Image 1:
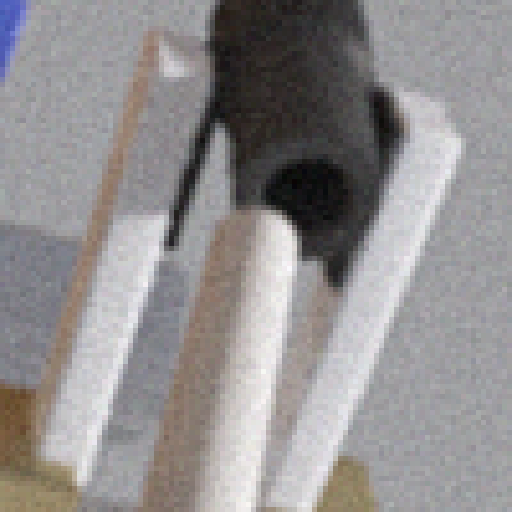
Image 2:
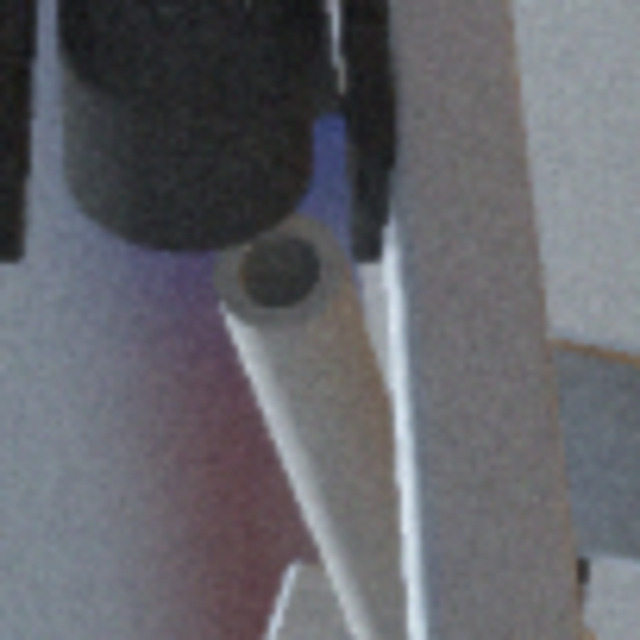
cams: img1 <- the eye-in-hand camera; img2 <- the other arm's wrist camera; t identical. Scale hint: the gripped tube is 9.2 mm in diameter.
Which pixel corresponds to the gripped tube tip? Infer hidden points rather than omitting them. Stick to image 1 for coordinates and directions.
[252, 248]
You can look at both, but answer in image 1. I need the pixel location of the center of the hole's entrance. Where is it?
[306, 200]
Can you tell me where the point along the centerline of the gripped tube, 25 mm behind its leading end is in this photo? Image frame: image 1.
[231, 347]
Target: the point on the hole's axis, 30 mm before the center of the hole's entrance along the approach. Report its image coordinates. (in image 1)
[327, 377]
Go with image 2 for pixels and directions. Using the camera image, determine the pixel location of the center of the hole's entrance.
[188, 159]
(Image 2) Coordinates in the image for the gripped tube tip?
[279, 270]
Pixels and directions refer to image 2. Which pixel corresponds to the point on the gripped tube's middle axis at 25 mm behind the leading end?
[338, 435]
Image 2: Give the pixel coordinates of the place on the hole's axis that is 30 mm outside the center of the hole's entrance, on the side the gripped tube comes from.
[188, 446]
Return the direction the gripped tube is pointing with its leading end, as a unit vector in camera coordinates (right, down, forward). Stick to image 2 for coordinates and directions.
[-0.21, -0.64, -0.74]
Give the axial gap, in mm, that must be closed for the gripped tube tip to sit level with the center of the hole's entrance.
9.0 mm
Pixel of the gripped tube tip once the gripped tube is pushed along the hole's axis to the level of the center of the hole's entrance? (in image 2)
[282, 177]
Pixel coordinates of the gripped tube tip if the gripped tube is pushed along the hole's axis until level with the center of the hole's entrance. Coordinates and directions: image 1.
[248, 199]
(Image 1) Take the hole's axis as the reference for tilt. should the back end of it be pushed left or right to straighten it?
right
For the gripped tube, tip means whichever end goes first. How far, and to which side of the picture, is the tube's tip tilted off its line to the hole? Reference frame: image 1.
6° to the right
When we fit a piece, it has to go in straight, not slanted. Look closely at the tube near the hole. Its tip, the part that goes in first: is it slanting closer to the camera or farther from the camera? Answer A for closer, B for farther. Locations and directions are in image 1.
B
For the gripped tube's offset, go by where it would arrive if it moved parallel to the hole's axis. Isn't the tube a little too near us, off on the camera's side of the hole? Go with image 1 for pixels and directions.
Yes
